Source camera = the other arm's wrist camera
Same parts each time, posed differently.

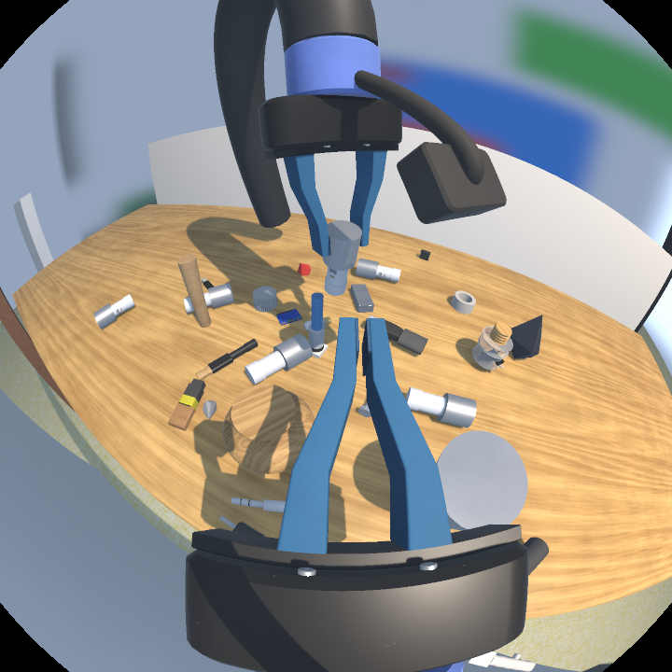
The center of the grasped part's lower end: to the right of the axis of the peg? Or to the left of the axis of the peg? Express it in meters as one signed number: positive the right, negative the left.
0.018
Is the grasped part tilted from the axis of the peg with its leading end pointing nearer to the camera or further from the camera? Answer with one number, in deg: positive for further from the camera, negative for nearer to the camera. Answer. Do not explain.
13
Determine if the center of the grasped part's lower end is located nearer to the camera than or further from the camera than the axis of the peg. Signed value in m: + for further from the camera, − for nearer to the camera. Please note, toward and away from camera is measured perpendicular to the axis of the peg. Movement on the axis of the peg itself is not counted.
0.010
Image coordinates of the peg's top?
(317,295)
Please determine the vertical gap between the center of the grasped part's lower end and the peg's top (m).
0.004 m

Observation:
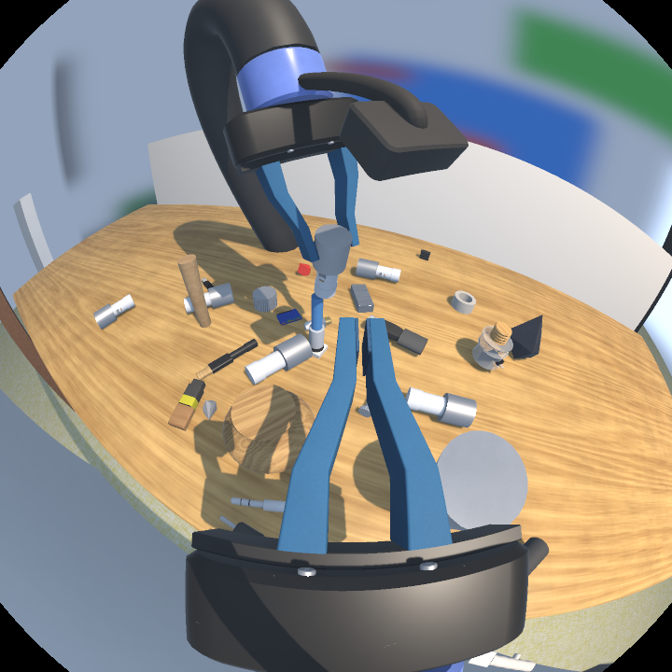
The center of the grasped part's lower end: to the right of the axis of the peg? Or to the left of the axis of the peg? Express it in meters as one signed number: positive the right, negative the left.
0.008
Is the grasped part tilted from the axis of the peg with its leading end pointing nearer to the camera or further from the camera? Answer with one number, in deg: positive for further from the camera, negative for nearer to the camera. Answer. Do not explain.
17
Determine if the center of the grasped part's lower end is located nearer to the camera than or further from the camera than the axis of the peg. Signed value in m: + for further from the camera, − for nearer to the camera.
0.005
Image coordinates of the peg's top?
(317,295)
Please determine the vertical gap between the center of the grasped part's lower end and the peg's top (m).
0.004 m

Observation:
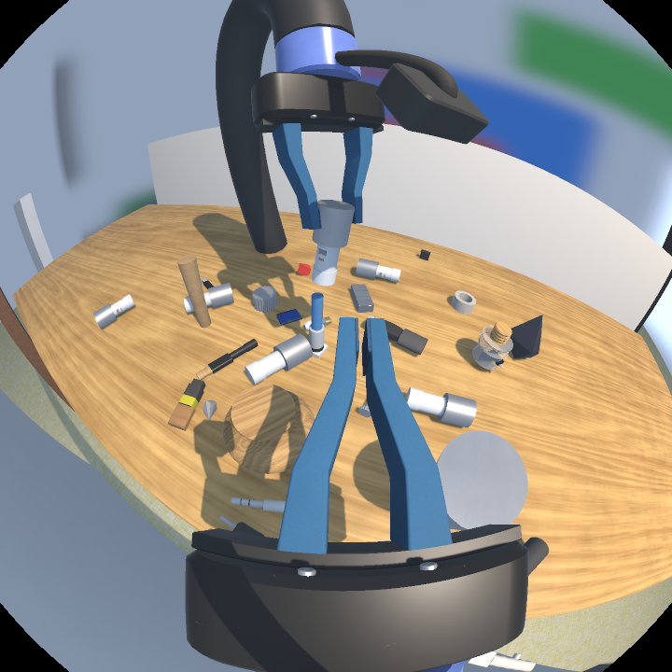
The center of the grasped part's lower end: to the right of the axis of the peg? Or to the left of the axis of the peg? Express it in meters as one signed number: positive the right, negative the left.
0.005
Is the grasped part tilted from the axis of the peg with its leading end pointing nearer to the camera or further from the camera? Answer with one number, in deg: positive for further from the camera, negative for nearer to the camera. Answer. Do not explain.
-2
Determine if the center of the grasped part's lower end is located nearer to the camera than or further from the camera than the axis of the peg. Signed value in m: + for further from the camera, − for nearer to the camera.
-0.008
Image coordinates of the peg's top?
(317,295)
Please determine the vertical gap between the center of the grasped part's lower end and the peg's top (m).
0.025 m

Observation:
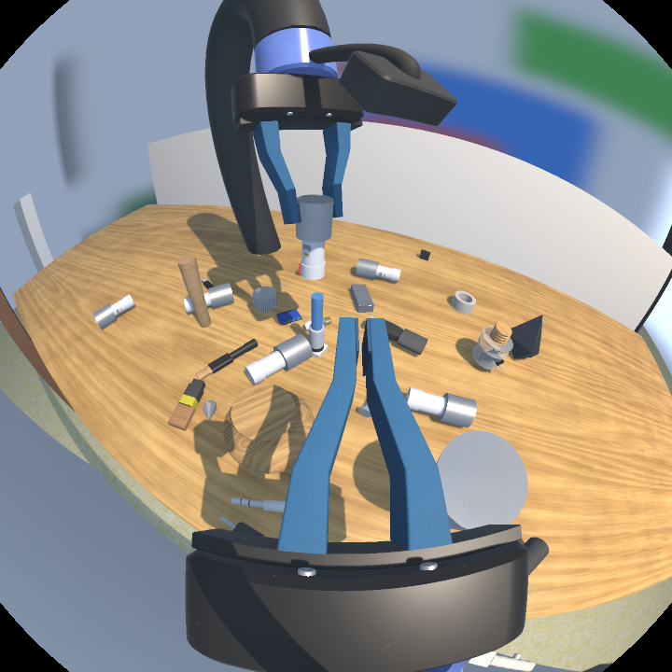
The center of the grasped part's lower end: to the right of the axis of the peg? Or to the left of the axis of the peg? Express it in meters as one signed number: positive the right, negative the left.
-0.005
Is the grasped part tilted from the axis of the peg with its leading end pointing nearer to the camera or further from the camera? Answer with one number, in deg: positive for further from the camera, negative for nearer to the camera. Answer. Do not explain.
0
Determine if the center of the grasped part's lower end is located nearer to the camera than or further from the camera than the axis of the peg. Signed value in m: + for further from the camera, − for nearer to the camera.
-0.003
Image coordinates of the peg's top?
(317,295)
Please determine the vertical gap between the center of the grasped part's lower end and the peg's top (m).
0.028 m

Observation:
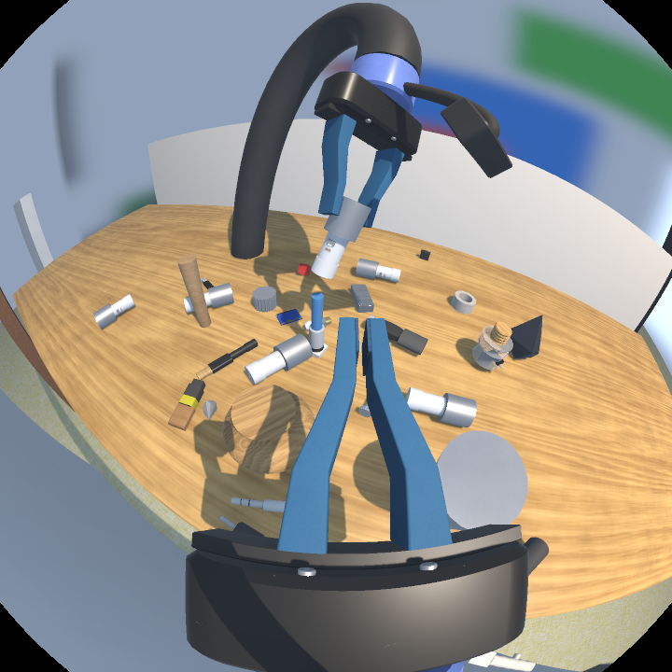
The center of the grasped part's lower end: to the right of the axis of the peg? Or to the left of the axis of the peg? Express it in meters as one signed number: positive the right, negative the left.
0.004
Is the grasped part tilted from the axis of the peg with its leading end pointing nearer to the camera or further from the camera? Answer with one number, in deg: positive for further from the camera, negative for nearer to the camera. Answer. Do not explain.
-12
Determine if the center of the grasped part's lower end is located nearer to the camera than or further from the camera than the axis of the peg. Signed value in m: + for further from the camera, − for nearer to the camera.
-0.006
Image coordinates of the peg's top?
(317,295)
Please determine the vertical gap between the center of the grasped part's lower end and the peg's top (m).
0.031 m

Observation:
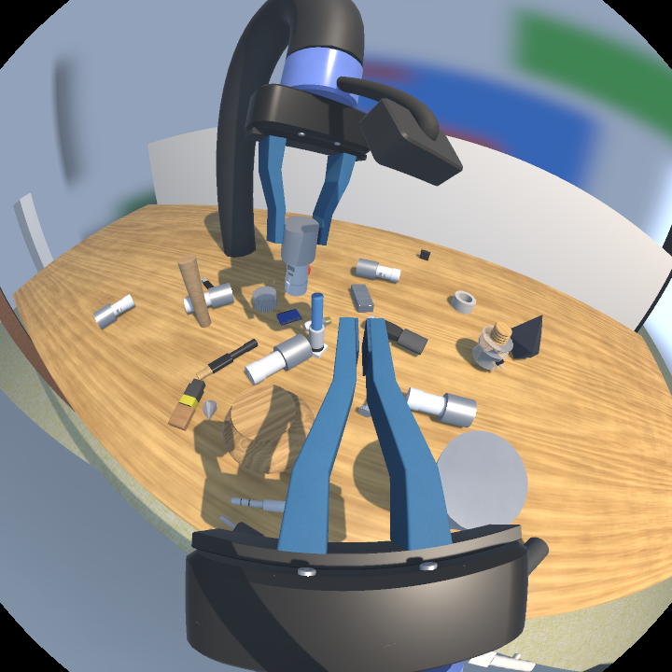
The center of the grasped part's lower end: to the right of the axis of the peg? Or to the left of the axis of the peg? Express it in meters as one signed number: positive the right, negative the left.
-0.022
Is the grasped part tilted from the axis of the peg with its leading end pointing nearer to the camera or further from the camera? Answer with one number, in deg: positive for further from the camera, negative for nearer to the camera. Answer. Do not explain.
8
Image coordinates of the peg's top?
(317,295)
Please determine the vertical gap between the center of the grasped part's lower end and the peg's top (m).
0.008 m

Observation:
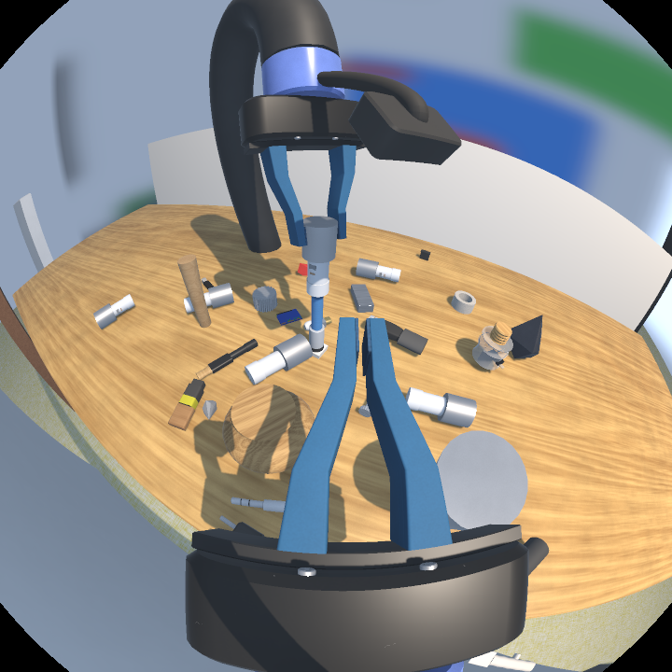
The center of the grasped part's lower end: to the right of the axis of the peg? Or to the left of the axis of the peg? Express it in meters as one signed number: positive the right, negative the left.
0.000
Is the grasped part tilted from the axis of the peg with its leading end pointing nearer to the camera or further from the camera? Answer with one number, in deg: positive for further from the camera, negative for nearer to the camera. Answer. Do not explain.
0
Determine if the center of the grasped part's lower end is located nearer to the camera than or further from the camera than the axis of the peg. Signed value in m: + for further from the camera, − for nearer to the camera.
0.000
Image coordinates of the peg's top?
(317,295)
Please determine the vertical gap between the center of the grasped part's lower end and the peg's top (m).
0.007 m

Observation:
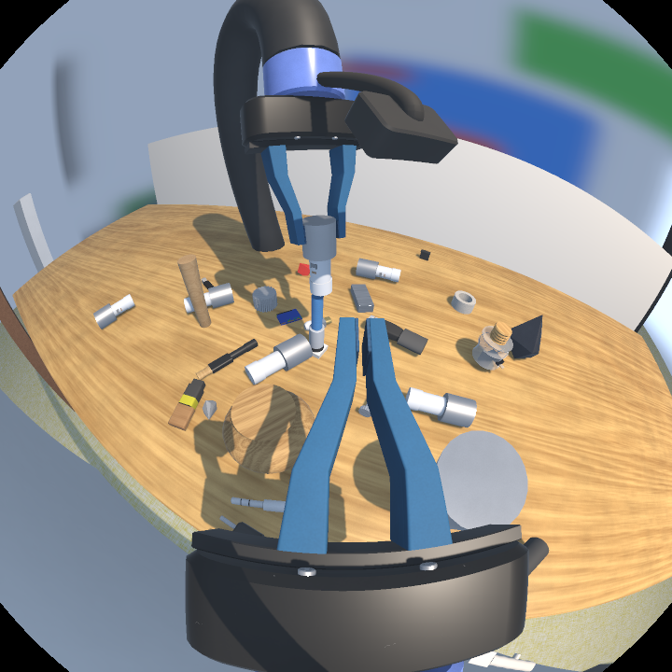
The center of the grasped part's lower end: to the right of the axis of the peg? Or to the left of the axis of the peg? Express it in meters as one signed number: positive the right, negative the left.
0.004
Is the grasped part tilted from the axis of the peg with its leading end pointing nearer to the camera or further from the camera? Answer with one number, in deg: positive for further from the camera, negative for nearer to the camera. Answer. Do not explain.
-2
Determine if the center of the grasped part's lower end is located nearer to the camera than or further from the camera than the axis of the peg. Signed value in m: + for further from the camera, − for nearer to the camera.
0.001
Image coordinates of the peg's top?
(317,295)
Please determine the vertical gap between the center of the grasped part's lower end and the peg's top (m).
0.007 m
